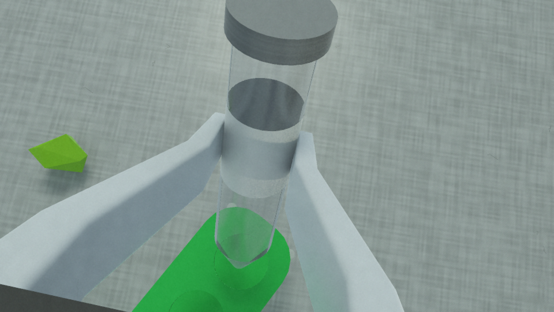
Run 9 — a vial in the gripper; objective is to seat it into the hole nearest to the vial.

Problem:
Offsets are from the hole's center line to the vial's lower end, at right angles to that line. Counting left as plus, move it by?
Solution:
-0.8 mm
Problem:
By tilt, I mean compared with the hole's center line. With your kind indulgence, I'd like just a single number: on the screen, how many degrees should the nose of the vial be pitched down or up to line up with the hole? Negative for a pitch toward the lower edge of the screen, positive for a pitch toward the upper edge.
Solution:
+29°
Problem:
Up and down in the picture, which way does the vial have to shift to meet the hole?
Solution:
Up
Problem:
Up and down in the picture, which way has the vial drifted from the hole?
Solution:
Down
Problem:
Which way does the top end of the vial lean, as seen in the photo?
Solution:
Right
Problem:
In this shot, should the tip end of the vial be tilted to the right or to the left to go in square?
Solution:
It should be tilted to the right.
